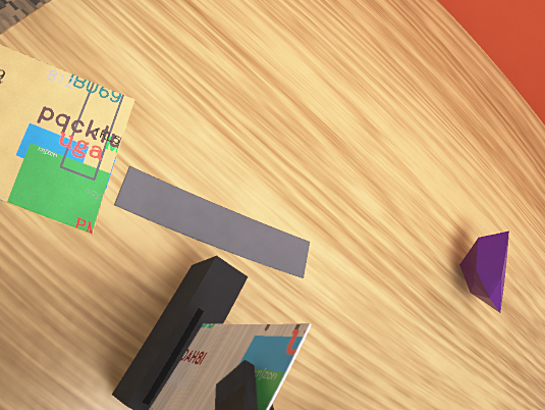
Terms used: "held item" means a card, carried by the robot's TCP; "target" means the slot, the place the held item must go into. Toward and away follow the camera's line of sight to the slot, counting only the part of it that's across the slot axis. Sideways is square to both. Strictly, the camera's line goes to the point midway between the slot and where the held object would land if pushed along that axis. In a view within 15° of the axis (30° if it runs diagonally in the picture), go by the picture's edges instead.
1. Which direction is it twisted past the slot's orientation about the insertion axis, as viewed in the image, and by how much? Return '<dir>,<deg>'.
clockwise,2

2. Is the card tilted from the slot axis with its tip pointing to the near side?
yes

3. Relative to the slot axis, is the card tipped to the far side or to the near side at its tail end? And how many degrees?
far side, 2 deg

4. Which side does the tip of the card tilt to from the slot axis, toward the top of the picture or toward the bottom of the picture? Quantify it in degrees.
up, 1 deg

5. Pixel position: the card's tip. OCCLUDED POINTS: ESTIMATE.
(176, 368)

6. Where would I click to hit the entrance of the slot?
(174, 356)

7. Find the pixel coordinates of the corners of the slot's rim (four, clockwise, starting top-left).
(198, 307), (203, 311), (148, 405), (142, 402)

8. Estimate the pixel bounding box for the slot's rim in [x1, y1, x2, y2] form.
[142, 307, 203, 405]

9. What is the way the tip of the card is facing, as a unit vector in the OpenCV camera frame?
[-0.46, 0.42, 0.78]

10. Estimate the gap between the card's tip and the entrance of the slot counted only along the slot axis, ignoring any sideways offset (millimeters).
2.9 mm

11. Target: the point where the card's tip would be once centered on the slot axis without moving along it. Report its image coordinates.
(176, 356)

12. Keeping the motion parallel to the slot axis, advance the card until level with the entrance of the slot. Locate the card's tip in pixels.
(174, 368)
